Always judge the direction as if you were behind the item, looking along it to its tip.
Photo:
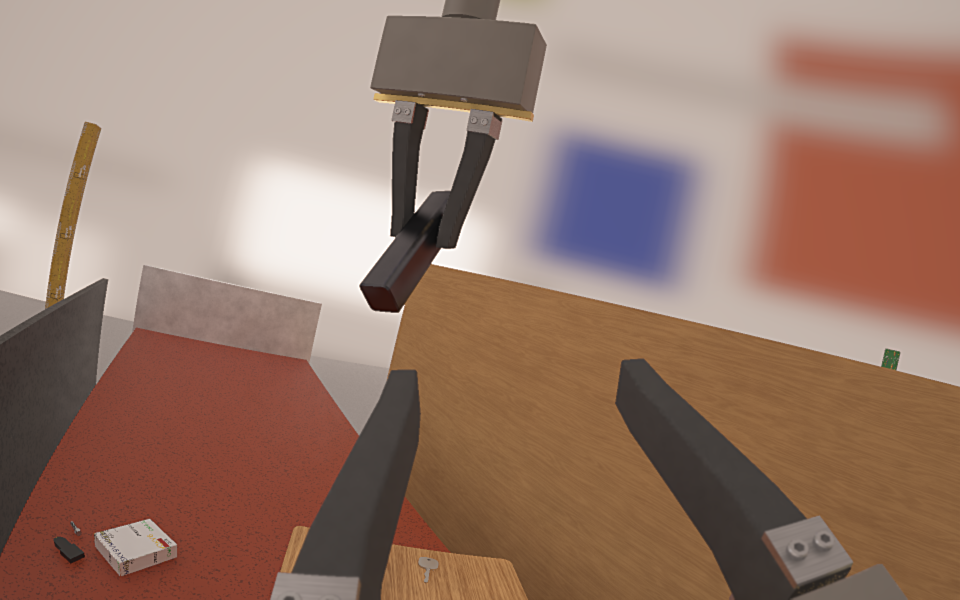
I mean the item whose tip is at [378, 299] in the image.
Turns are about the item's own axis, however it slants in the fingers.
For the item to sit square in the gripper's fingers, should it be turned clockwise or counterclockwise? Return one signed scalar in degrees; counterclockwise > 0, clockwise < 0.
15

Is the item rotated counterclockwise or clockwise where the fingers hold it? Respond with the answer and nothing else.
clockwise

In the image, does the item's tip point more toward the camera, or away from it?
toward
